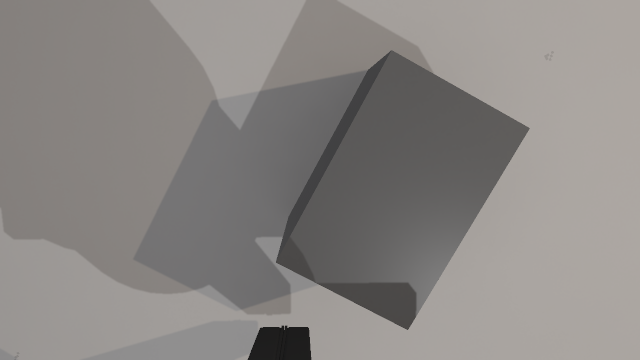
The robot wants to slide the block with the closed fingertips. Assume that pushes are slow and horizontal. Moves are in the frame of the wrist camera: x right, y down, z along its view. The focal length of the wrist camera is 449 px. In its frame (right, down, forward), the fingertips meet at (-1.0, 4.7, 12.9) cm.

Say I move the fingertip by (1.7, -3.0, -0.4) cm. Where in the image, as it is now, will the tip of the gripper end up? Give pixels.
(343, 240)

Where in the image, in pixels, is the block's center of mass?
(385, 181)

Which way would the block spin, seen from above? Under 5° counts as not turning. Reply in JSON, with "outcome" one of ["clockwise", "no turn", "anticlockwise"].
{"outcome": "no turn"}

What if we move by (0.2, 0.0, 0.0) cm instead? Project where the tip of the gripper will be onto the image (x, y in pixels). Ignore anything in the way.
(292, 342)

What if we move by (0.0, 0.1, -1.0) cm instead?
(281, 359)

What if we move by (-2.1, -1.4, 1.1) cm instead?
(221, 285)
